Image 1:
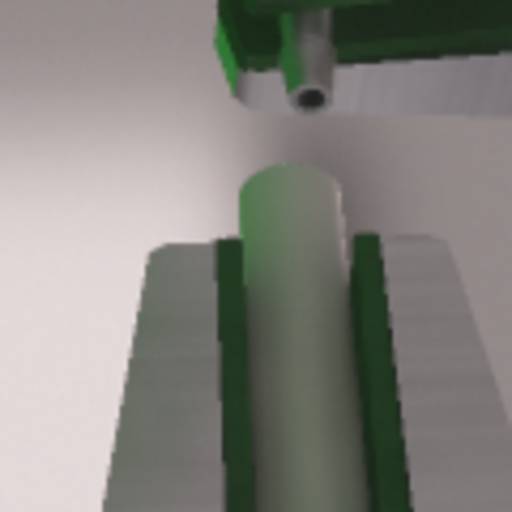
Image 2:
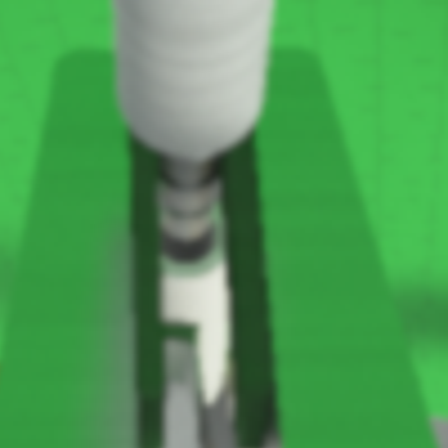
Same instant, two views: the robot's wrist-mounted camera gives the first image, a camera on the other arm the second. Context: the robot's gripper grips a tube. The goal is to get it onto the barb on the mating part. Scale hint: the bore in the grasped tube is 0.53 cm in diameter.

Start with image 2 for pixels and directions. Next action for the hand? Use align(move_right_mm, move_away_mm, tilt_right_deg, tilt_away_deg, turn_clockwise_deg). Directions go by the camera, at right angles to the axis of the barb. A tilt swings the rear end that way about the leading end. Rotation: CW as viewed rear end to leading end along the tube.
align(-0.1, -2.4, 0, 0, 0)

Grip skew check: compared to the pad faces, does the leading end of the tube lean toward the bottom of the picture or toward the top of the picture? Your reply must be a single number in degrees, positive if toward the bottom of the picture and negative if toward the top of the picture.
0

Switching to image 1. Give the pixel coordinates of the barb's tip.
(310, 99)

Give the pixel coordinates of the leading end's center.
(289, 194)

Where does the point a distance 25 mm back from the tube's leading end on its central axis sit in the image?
(307, 459)

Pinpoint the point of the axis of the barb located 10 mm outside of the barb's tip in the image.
(318, 189)

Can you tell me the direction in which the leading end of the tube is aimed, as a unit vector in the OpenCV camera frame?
[-0.03, -0.78, 0.62]

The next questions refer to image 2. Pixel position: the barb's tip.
(185, 215)

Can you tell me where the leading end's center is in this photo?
(186, 234)

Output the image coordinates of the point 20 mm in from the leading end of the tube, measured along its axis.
(183, 312)

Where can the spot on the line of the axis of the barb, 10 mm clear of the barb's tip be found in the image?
(184, 260)

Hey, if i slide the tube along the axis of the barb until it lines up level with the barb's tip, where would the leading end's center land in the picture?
(187, 186)

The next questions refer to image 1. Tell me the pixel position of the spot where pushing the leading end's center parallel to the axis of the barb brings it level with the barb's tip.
(282, 99)
